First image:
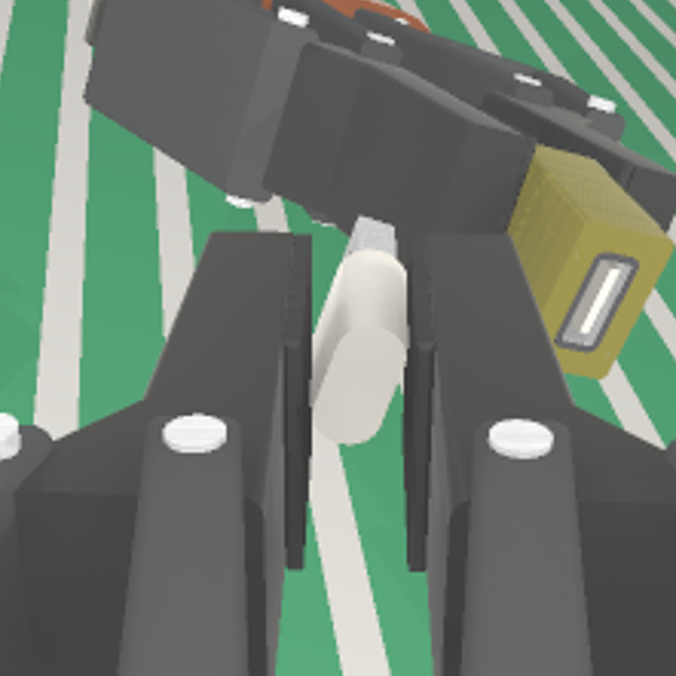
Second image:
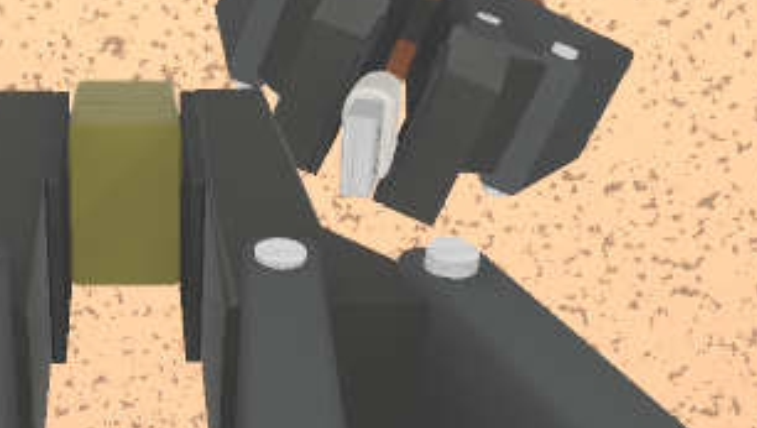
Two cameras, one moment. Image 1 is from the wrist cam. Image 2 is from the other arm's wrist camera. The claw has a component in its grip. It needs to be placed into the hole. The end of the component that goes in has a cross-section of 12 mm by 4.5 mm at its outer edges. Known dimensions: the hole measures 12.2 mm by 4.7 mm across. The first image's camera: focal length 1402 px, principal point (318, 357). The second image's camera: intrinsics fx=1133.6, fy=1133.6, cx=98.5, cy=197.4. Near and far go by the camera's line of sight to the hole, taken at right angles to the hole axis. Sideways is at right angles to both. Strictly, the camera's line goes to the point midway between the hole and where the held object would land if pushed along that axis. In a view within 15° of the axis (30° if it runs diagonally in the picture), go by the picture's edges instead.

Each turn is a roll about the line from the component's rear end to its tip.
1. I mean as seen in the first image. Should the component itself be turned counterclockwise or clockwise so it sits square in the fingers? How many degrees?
18° counterclockwise

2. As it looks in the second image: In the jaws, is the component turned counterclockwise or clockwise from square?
Counterclockwise
